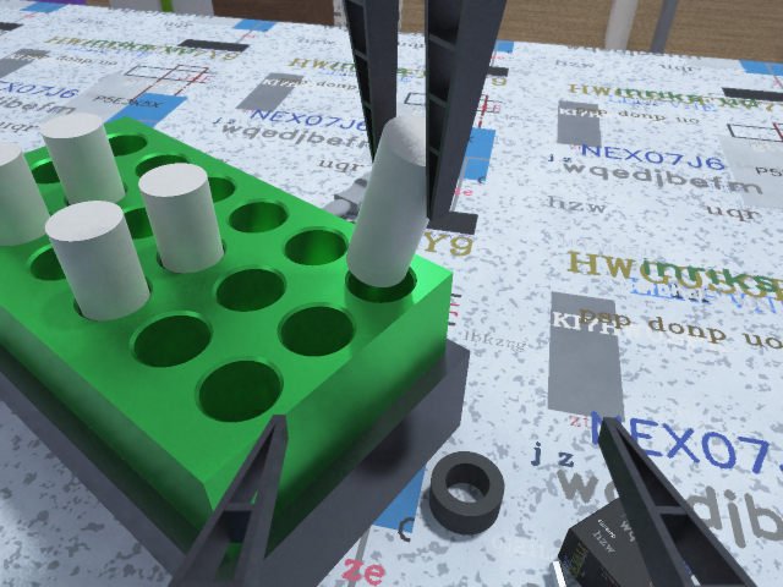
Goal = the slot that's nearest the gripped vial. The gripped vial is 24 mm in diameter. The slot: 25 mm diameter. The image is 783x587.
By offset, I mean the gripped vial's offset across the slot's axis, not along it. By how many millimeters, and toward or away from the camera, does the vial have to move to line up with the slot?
4.9 mm toward the camera.
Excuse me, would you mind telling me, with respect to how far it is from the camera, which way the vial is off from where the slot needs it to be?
Too far from the camera
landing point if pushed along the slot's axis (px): (376, 271)
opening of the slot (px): (380, 279)
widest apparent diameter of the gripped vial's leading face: 56 px
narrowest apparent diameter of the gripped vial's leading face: 41 px
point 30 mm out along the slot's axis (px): (380, 211)
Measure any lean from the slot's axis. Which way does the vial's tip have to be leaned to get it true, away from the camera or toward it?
Toward
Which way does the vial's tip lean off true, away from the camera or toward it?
Away
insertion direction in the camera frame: [-0.01, 0.75, 0.66]
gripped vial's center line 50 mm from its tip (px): (412, 163)
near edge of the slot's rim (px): (381, 300)
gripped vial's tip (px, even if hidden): (376, 264)
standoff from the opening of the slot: 3.4 mm
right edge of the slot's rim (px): (413, 279)
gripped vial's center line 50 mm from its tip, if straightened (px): (375, 142)
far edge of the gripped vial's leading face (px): (377, 243)
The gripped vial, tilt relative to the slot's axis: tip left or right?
left
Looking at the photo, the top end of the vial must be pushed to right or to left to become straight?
left
